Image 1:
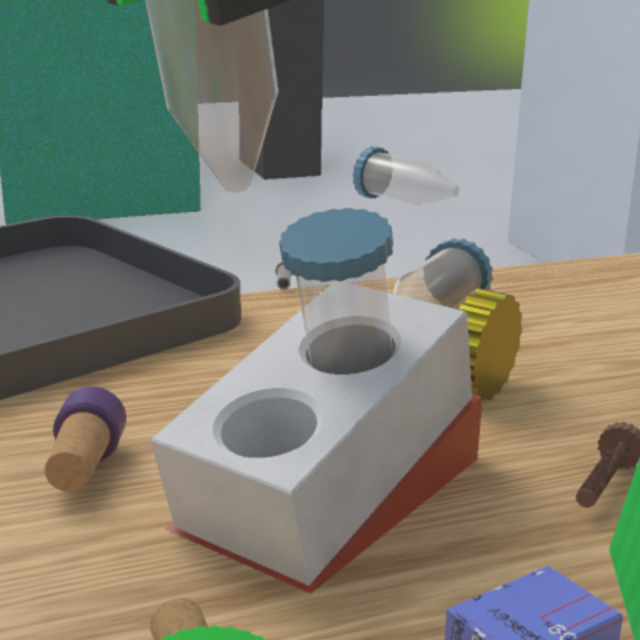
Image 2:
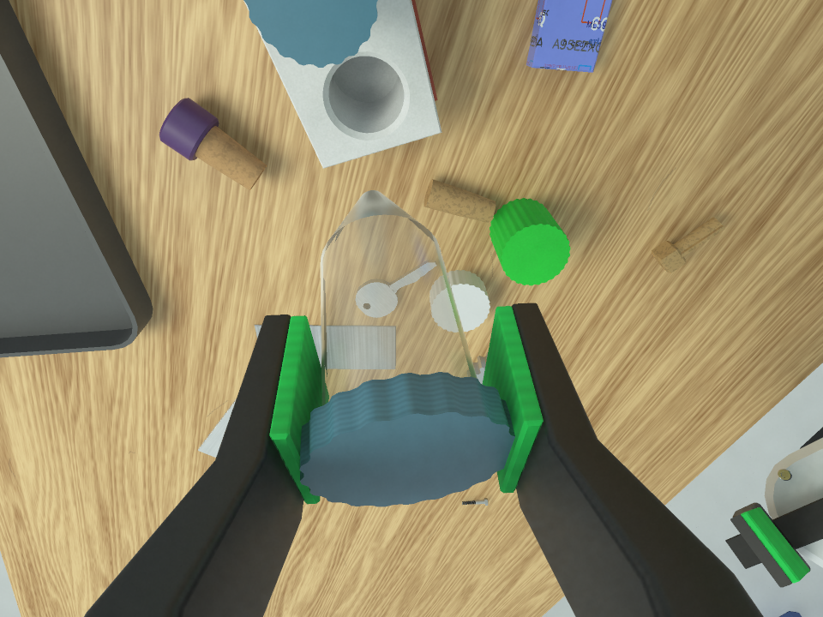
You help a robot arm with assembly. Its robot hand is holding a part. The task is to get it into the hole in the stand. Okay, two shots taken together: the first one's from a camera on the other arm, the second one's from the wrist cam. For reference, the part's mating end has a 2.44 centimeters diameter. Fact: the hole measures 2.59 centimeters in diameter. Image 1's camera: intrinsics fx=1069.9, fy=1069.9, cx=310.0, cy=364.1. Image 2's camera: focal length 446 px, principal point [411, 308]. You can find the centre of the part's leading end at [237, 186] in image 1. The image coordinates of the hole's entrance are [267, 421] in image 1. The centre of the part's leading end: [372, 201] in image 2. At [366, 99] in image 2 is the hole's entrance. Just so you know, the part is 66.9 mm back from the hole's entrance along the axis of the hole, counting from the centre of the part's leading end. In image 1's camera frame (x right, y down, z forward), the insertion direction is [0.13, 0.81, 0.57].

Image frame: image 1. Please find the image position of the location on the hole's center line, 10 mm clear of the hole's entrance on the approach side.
[261, 391]
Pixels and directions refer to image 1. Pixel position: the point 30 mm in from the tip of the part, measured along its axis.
[216, 61]
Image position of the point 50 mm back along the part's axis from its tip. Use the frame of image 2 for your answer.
[398, 382]
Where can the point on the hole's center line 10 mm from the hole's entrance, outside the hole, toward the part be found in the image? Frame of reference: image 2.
[367, 112]
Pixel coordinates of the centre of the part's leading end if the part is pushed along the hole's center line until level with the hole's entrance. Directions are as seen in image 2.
[366, 86]
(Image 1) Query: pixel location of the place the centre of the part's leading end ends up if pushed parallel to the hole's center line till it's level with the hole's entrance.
[280, 414]
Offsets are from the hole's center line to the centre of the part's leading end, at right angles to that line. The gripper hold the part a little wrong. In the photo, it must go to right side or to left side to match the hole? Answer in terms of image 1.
Left side
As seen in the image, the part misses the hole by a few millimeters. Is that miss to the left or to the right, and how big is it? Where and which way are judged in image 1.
To the right, 3.5 mm
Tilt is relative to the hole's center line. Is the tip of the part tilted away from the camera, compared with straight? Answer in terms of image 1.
Yes
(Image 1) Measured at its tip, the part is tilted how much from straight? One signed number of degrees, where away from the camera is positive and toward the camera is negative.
+3.0°
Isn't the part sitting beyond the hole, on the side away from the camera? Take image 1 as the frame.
Yes
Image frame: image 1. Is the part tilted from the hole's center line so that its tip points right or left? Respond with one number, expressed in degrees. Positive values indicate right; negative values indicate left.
-1.0
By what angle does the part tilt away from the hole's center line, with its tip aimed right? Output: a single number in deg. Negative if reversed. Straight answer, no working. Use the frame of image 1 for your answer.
-1.0
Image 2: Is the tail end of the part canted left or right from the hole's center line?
Right
